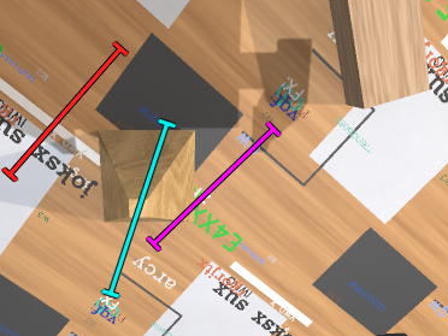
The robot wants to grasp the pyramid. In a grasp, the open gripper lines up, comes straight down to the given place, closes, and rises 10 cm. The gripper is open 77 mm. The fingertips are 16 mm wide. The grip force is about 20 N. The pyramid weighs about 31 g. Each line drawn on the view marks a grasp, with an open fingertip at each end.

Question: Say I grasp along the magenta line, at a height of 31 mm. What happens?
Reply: A finger catches its edge, and pushes it aside.
